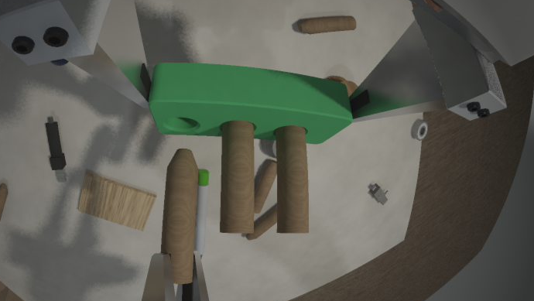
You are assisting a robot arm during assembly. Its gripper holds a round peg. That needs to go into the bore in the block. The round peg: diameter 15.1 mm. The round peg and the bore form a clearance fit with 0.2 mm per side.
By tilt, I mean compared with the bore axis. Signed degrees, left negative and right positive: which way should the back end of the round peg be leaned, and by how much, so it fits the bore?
+2°
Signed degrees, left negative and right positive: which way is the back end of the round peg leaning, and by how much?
-2°
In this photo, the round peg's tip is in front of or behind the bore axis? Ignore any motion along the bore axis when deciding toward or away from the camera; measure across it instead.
behind
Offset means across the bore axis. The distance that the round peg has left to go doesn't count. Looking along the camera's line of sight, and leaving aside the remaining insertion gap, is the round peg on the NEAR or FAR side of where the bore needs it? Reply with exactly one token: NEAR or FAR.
FAR
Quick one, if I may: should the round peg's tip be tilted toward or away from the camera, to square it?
Toward
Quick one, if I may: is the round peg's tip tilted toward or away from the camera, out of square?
Away
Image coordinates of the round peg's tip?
[184, 151]
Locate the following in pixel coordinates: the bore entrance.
[181, 125]
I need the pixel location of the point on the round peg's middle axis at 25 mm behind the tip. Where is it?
[180, 201]
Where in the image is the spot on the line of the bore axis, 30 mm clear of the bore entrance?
[177, 187]
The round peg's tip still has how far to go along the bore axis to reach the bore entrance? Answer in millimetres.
10.7 mm
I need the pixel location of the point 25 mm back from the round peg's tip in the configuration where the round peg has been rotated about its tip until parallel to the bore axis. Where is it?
[181, 202]
